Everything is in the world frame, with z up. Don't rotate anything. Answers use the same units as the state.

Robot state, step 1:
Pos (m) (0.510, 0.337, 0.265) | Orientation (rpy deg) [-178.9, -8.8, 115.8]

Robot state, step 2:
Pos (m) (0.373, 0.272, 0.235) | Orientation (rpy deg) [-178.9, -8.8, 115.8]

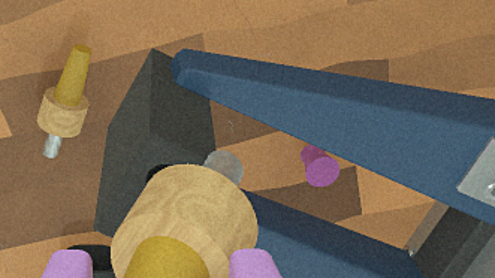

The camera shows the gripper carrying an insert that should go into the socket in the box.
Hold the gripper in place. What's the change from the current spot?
(0.000, 0.000, 0.000)
